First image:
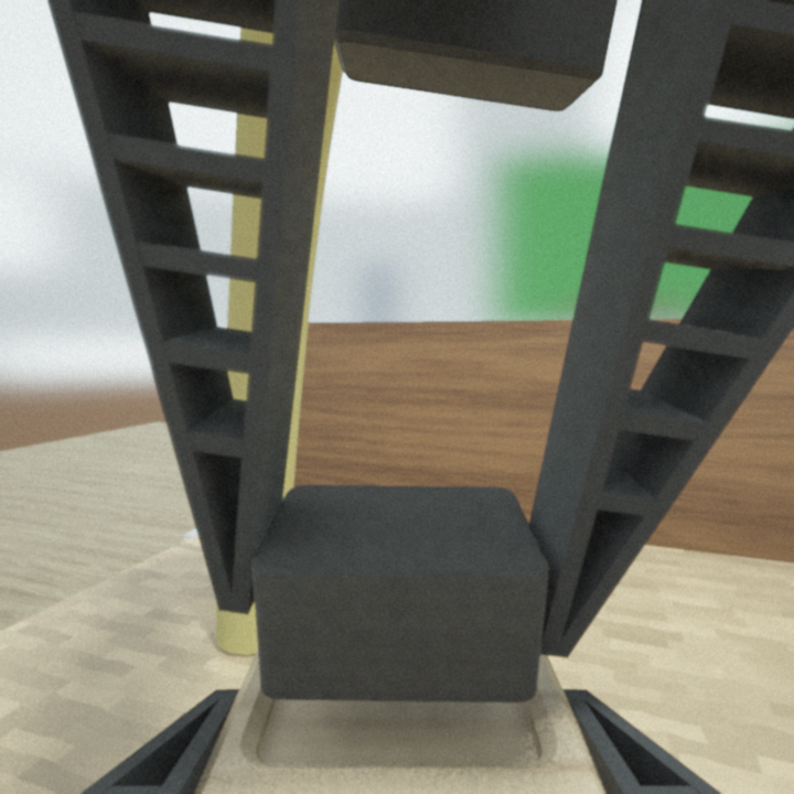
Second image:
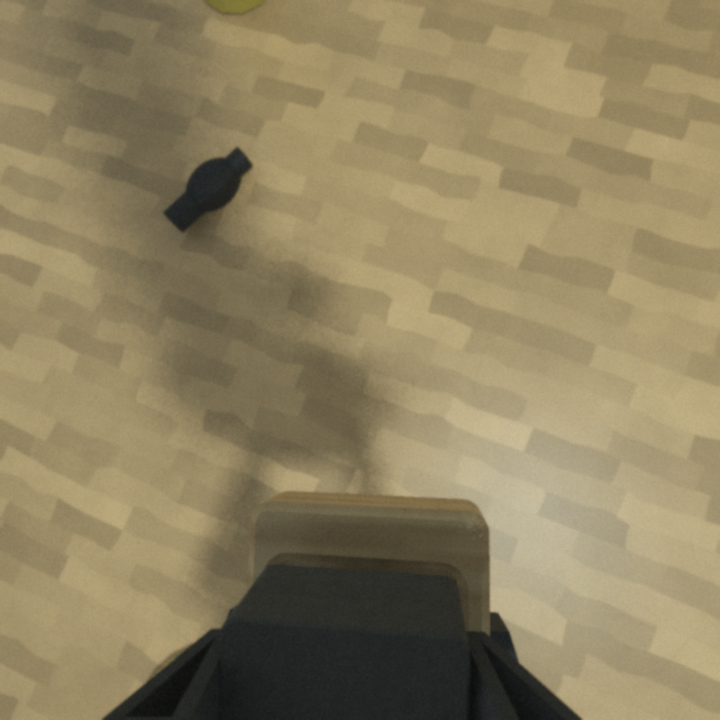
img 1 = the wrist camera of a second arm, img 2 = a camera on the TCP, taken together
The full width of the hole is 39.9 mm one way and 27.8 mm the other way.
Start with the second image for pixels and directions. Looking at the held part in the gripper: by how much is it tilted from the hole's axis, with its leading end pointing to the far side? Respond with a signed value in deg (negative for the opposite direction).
-6.0
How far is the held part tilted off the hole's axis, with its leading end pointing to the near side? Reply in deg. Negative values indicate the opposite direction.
+6.0
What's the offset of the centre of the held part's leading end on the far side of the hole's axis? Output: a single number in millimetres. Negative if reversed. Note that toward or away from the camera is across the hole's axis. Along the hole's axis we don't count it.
-2.5
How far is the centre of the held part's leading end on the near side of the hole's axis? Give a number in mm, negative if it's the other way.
+2.5
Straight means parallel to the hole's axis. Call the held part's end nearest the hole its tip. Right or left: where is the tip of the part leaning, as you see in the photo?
left
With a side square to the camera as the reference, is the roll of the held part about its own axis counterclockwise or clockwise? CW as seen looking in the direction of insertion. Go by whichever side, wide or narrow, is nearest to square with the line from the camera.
Counterclockwise
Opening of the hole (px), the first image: (399, 685)
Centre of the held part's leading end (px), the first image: (399, 636)
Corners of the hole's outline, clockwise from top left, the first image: (291, 634), (507, 634), (549, 756), (248, 756)
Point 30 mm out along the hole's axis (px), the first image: (399, 504)
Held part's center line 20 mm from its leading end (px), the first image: (400, 524)
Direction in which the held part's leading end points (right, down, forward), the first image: [-0.01, 0.96, 0.26]
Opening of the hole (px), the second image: (361, 635)
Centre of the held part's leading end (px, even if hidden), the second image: (357, 637)
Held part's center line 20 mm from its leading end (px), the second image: (340, 711)
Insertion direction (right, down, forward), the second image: [0.13, 0.09, 0.99]
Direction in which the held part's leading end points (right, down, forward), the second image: [0.12, -0.02, 0.99]
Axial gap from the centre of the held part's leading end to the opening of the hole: 6.8 mm
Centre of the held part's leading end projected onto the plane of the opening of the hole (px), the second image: (361, 622)
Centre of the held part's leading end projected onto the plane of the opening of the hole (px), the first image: (399, 674)
